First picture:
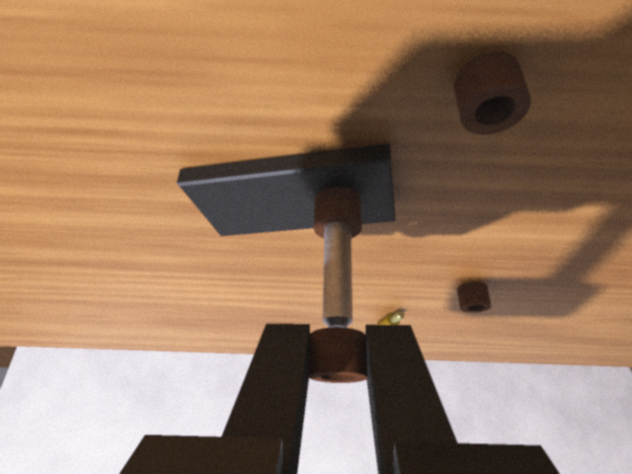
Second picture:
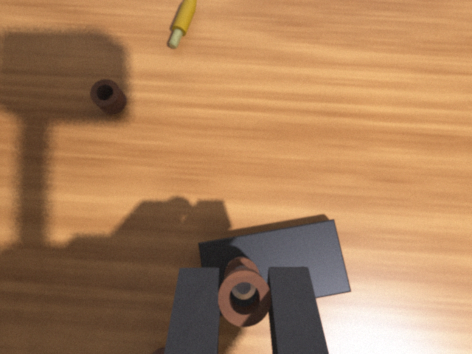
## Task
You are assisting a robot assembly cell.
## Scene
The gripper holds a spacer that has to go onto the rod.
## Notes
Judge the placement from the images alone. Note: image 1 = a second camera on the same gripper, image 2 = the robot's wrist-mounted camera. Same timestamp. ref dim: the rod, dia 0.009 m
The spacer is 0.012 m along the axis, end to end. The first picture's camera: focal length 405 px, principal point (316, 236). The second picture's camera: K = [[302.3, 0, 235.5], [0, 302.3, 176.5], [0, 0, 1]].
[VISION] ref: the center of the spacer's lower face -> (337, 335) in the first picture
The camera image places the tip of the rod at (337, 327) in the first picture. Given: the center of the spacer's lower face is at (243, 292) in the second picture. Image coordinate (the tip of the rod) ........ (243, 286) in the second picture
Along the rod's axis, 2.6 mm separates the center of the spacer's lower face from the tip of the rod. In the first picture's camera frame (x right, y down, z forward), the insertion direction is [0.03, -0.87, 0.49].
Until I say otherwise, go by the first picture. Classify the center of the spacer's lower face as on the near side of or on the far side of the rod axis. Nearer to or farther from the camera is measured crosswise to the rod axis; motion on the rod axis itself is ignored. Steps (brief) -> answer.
Leading end at (337, 335), rod at (337, 327)
Gap along the axis ≈ 2.6 mm
Pushed straight on, it lands at (337, 326)
Its miss has a component of 1.4 px to the near side
Scale that way ≈ 1.02 px/mm
Offset = 1.4 / 1.02 = 1.4 mm
=> near side
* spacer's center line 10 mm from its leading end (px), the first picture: (337, 370)
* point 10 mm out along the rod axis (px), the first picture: (337, 362)
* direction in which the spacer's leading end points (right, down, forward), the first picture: [0.03, -0.87, 0.49]
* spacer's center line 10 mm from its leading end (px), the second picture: (244, 297)
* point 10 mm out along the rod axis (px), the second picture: (244, 291)
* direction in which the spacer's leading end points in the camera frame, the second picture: [0.00, 0.21, 0.98]
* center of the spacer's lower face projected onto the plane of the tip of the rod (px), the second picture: (243, 290)
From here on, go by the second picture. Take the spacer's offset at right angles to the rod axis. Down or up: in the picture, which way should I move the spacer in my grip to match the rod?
up
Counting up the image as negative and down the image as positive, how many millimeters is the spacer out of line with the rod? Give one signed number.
+1.3 mm
